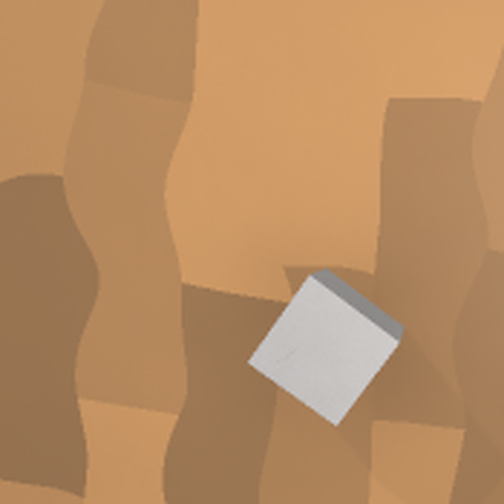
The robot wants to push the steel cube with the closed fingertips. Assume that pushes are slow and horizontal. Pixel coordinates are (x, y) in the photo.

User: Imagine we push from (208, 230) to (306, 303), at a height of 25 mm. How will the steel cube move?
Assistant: It slides, and turns clockwise by about 10° (seen from above).
